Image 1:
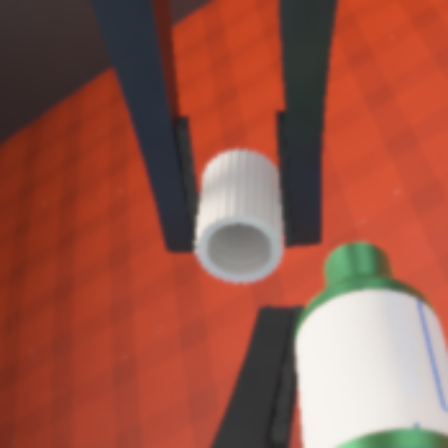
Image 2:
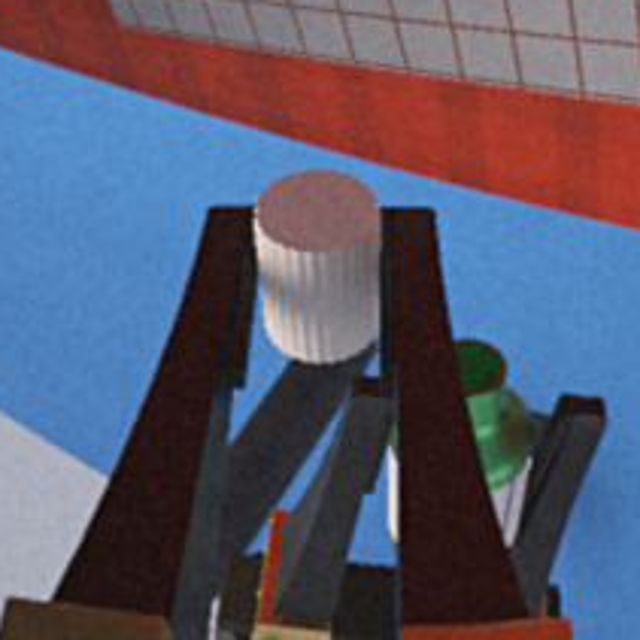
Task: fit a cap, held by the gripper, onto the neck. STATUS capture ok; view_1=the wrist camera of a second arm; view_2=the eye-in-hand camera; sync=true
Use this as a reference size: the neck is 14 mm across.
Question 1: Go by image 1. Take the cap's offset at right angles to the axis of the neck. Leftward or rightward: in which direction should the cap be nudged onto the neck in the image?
Rightward
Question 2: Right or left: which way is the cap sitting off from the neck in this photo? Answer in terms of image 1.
left
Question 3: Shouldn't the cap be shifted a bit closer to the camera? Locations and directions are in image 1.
Yes
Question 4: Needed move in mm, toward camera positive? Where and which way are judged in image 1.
2.2 mm
